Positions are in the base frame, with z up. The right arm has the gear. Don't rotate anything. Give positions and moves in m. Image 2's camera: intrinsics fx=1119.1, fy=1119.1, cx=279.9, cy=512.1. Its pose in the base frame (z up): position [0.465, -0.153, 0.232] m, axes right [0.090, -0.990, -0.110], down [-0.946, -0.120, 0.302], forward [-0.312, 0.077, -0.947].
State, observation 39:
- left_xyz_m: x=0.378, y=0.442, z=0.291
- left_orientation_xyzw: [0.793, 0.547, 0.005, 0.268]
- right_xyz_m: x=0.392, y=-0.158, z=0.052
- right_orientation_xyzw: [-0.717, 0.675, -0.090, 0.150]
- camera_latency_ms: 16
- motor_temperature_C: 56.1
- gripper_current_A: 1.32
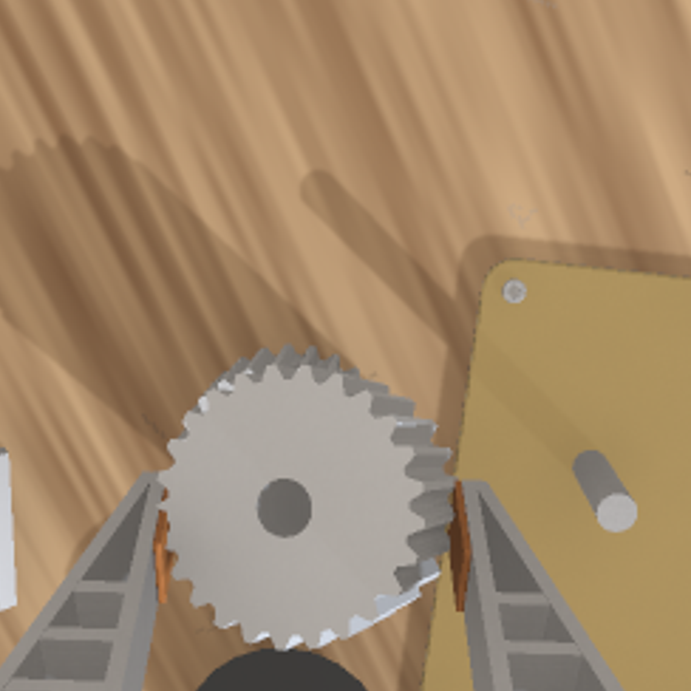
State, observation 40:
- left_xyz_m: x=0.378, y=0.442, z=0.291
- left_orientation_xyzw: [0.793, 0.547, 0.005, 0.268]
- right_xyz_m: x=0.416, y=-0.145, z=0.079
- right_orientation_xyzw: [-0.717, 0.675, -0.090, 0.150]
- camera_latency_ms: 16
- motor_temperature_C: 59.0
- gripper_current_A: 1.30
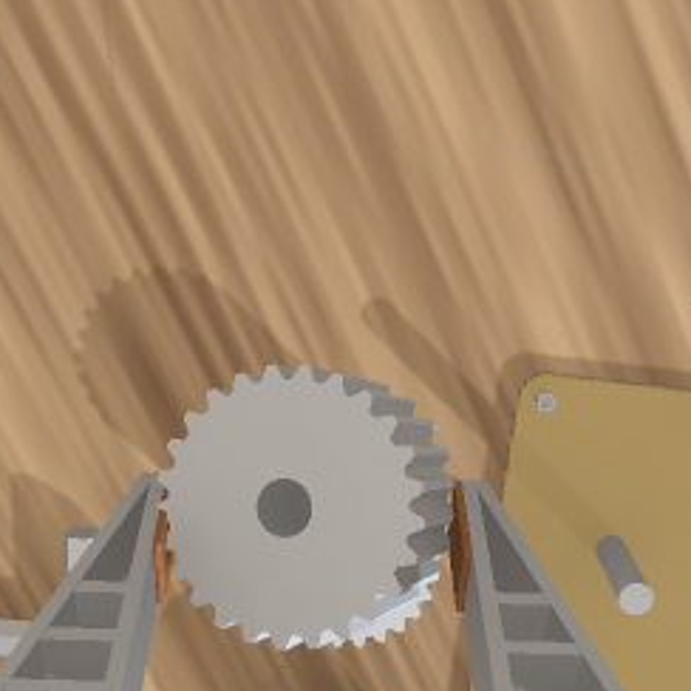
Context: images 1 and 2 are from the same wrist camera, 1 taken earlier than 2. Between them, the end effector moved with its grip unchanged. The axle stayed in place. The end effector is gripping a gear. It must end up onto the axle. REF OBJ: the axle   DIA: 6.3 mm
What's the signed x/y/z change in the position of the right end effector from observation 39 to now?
x=0.024, y=0.013, z=0.027
